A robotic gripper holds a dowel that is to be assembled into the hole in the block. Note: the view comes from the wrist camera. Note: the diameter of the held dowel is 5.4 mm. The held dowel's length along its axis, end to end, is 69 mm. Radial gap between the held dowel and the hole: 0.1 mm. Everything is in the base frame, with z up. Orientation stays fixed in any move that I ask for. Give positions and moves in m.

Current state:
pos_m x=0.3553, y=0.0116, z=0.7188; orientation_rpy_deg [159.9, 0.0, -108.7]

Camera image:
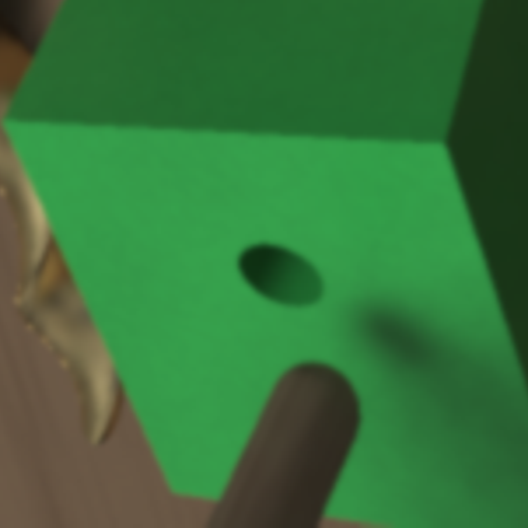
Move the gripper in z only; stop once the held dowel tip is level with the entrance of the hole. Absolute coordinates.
x=0.3553, y=0.0116, z=0.7132
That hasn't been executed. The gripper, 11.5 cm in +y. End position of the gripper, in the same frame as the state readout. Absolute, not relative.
x=0.3553, y=0.1266, z=0.7188
